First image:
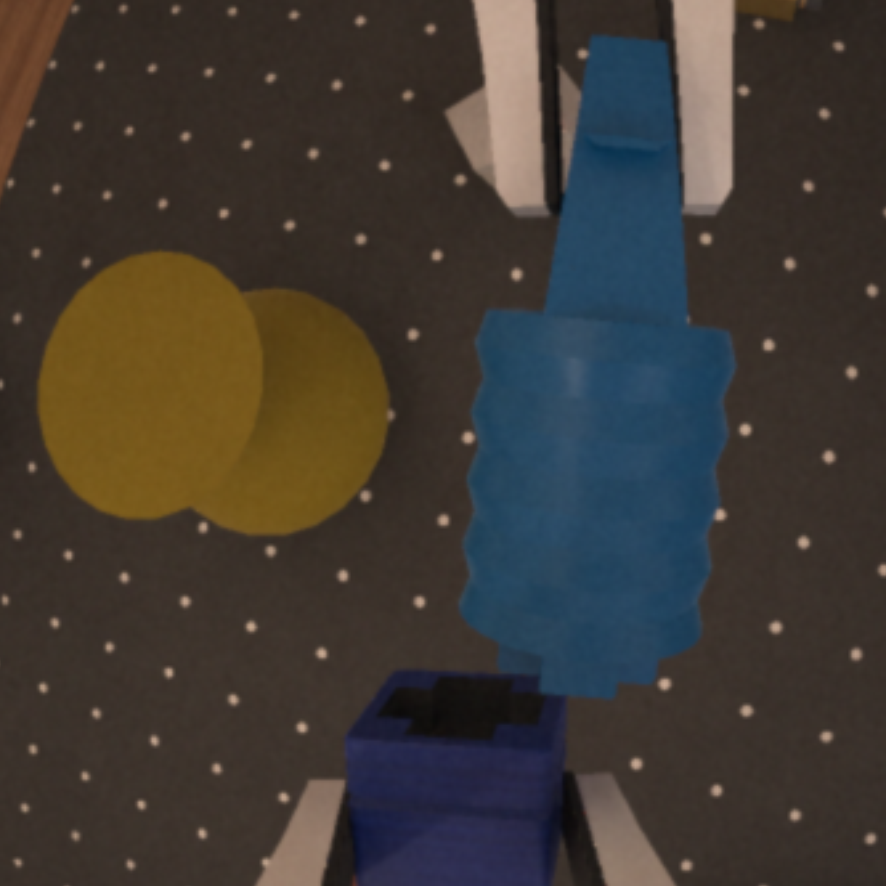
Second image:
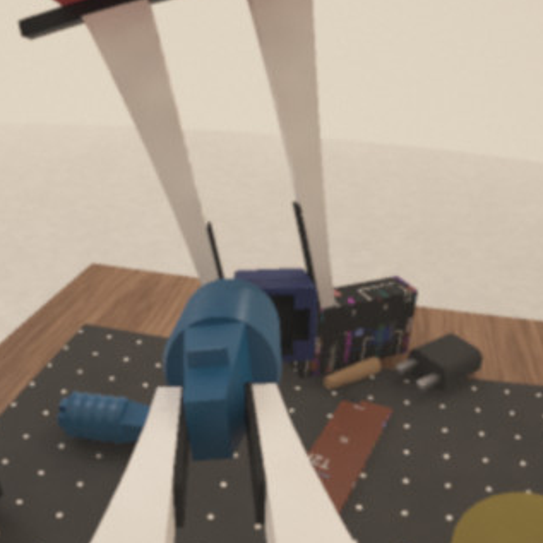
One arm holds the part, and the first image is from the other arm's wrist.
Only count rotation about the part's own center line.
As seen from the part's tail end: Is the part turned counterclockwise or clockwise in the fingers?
counterclockwise
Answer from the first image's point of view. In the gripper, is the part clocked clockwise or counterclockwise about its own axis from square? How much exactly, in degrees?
counterclockwise, 5°
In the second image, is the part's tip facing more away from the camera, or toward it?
away
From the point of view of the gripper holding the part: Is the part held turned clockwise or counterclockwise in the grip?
counterclockwise
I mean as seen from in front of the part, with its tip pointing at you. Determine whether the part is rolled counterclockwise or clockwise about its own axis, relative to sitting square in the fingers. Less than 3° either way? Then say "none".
clockwise
